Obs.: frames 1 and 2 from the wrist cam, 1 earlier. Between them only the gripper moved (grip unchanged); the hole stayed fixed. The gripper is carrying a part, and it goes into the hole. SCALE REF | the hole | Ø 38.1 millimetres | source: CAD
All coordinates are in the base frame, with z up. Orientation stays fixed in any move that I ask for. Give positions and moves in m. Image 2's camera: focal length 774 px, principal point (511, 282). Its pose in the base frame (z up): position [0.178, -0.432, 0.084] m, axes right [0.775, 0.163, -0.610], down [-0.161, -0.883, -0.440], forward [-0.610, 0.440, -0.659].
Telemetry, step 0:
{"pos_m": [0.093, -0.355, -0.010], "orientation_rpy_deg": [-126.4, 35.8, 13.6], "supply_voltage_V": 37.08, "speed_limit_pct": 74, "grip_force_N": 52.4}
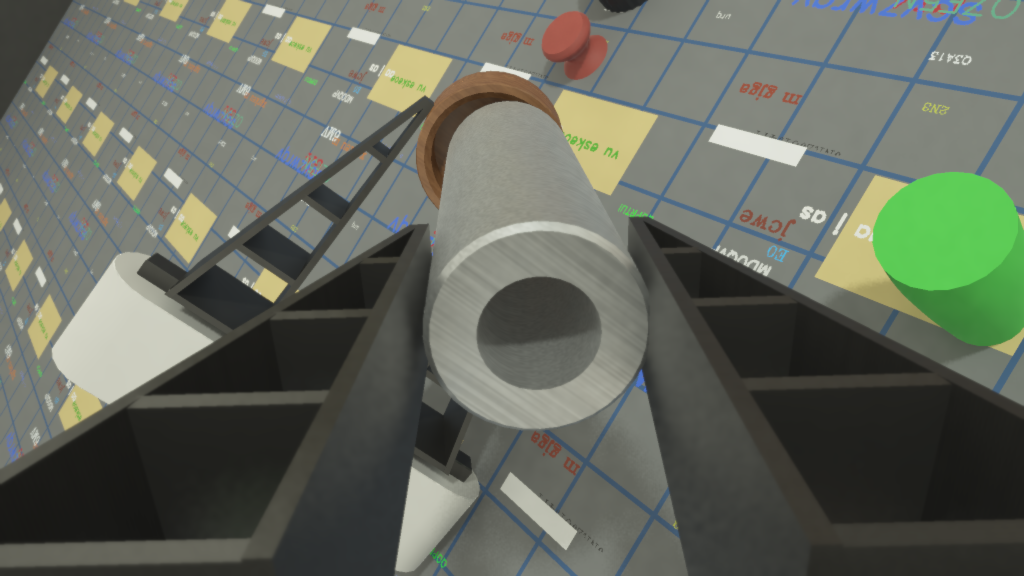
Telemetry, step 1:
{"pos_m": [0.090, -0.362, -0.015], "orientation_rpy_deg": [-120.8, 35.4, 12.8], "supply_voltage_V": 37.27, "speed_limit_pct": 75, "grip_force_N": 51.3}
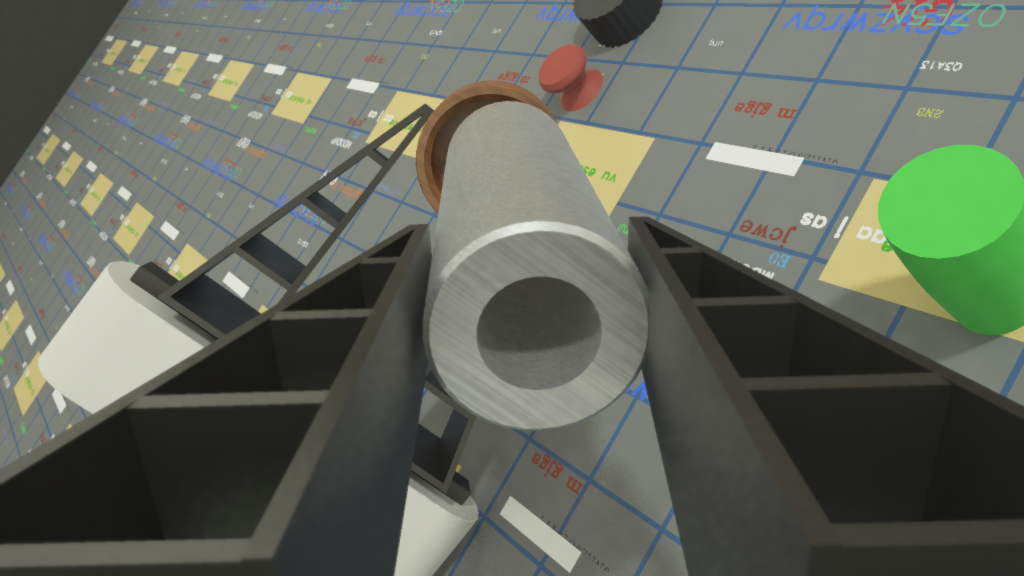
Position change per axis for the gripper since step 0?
[-0.003, -0.007, -0.005]

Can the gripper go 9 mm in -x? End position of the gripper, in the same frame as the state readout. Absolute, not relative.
[0.081, -0.362, -0.015]
